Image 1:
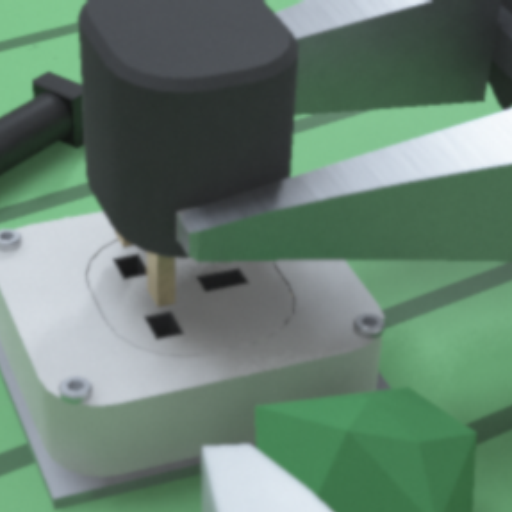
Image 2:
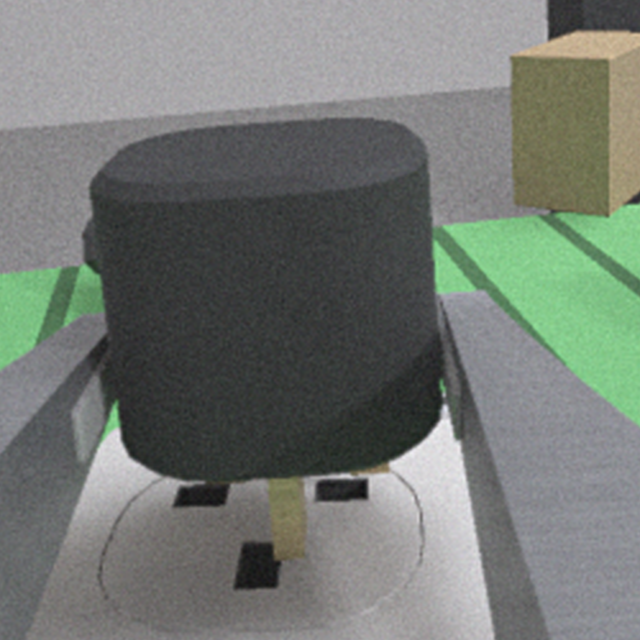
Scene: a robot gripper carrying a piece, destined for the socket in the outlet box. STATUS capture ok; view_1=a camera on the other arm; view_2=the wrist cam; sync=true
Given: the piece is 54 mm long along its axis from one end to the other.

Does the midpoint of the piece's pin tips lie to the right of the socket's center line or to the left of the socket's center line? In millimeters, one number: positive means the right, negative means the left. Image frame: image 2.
+4.6
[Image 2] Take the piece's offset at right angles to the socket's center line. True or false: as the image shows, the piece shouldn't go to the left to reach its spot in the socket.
False
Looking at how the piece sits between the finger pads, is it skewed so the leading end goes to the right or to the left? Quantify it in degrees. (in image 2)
Right, 1°
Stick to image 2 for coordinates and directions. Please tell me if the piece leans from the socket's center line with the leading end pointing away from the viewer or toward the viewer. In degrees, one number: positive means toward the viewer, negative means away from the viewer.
+1
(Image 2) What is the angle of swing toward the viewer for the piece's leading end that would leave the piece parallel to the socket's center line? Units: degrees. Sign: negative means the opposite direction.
-1
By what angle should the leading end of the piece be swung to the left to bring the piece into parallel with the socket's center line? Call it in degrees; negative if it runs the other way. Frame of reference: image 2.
+1
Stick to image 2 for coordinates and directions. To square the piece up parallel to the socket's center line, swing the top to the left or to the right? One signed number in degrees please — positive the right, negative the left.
+1
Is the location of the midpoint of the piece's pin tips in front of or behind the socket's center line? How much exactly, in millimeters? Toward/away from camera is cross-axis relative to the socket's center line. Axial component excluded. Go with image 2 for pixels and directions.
In front, 1.5 mm
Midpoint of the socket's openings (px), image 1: (189, 286)
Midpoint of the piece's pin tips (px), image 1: (186, 259)
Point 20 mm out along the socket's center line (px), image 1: (190, 205)
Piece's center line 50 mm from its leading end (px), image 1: (187, 43)
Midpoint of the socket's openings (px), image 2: (265, 530)
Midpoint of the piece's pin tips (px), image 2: (295, 510)
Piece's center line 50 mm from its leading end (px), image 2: (264, 177)
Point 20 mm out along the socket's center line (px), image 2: (255, 405)
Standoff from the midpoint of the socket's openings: 3.6 mm
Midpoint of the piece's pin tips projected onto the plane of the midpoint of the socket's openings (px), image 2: (296, 533)
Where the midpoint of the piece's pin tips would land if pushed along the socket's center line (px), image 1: (186, 273)
